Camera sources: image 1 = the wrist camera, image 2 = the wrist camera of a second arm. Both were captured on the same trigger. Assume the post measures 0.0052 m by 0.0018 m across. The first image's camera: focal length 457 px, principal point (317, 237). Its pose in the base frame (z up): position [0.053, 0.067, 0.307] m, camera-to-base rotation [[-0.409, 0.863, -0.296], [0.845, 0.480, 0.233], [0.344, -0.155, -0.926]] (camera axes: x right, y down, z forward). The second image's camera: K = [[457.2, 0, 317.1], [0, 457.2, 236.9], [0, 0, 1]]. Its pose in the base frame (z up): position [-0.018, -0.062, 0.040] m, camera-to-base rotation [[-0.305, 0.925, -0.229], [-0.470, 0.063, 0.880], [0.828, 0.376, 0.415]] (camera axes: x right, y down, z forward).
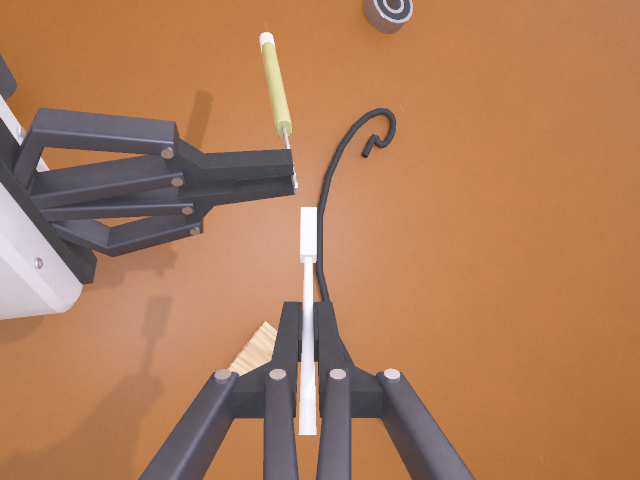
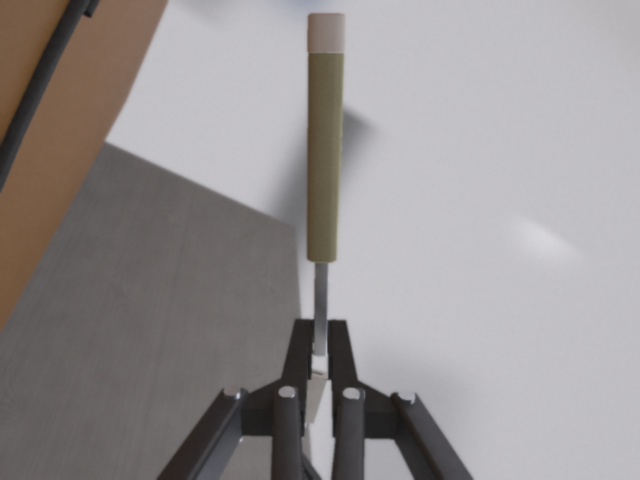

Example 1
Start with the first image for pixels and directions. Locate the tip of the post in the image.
(296, 191)
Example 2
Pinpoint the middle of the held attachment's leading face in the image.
(308, 211)
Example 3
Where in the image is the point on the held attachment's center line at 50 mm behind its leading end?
(307, 335)
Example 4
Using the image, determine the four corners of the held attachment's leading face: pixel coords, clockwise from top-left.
(300, 206), (316, 206), (316, 216), (300, 216)
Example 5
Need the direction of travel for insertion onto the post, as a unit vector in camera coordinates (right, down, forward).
[-0.17, -0.79, 0.59]
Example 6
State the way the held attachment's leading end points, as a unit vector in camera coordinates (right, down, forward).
[0.00, -0.92, 0.38]
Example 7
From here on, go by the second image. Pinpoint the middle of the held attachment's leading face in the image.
(316, 372)
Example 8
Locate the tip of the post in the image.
(319, 355)
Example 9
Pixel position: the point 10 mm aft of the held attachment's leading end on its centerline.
(309, 394)
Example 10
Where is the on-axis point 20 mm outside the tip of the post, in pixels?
(319, 397)
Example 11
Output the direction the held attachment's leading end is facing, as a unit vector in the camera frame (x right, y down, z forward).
[0.27, -0.94, -0.19]
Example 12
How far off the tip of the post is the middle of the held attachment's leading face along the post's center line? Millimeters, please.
10.6 mm
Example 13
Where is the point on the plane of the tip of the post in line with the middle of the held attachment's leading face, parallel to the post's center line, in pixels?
(316, 350)
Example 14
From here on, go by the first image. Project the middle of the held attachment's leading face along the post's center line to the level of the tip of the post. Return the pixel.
(304, 192)
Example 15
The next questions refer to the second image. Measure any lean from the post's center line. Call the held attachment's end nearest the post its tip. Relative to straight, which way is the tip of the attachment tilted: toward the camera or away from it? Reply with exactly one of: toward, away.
away
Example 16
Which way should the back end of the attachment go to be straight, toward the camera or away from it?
Away from the camera, by 9.7°.
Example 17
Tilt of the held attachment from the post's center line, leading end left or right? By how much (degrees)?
right, 14.6°
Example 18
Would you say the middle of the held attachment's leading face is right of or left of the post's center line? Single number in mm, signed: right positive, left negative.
-1.4
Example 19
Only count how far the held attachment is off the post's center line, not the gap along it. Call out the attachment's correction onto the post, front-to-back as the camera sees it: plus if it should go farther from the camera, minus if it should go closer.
-3.3 mm
